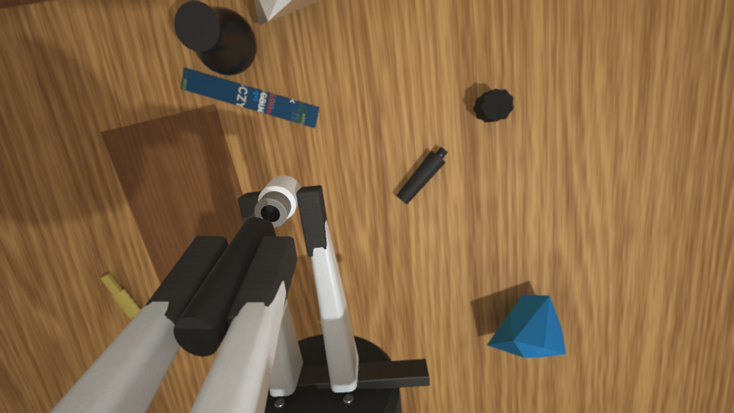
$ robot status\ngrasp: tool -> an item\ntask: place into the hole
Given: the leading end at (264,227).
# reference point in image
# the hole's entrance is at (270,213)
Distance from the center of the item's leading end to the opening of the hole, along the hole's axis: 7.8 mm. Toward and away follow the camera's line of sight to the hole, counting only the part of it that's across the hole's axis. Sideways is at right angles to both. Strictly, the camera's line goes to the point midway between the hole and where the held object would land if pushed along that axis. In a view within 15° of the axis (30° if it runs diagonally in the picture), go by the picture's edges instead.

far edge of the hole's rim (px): (265,220)
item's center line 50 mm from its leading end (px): (197,336)
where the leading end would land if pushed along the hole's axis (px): (270,217)
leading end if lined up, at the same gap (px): (264,223)

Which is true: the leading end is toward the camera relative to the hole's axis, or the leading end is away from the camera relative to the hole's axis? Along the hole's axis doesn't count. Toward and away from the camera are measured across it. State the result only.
away

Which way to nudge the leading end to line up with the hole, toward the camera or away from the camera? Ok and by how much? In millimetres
toward, 1.2 mm

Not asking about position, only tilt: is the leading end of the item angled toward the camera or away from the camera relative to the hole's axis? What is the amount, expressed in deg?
away, 1°

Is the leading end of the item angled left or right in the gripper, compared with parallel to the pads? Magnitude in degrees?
left, 1°
